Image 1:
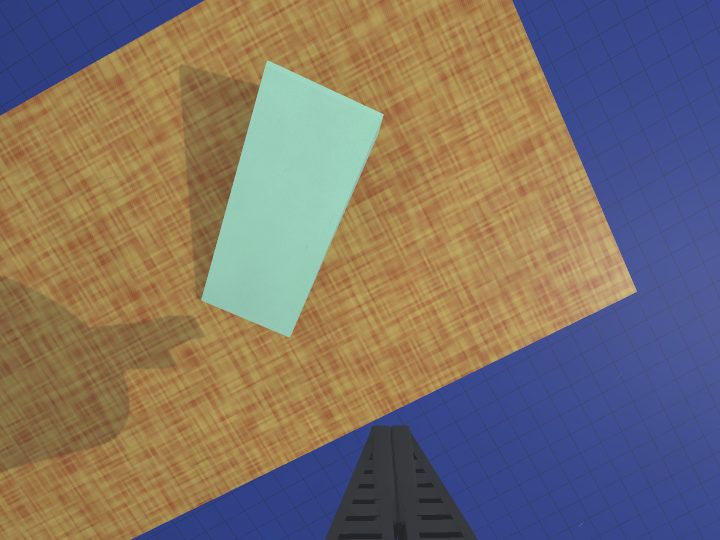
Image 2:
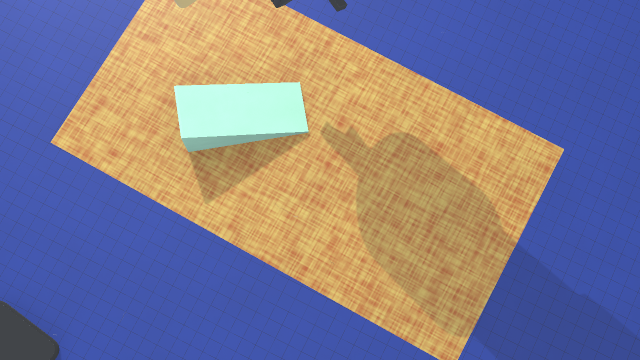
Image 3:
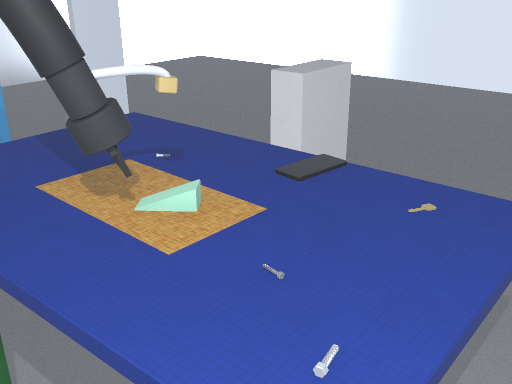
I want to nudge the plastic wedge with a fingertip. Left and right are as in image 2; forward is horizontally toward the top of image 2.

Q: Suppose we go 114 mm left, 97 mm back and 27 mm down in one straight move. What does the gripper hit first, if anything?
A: Nothing
